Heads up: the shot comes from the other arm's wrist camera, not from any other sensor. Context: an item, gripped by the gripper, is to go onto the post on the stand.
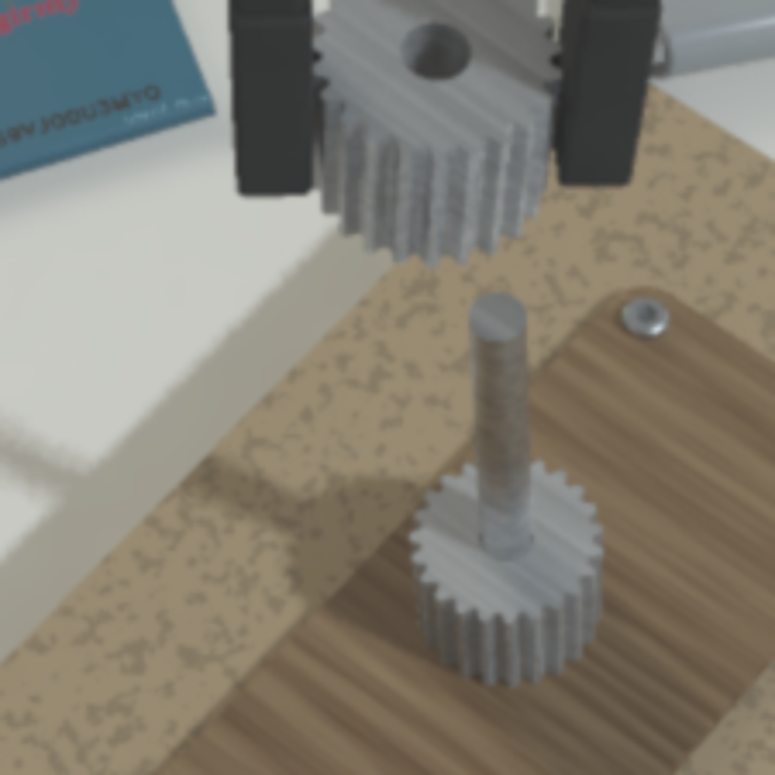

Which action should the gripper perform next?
Swing the item's back end 5° to the left, pivoting on its leading end. Move the item 6 mm to the right. Then guide it straight on.

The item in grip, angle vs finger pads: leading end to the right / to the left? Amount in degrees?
0°
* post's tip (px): (497, 316)
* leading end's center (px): (428, 167)
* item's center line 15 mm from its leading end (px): (435, 62)
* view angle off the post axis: 35°
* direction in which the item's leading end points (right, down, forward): [-0.07, 0.38, 0.92]
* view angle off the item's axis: 37°
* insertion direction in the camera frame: [0.02, 0.39, 0.92]
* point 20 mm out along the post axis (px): (492, 194)
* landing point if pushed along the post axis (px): (439, 322)
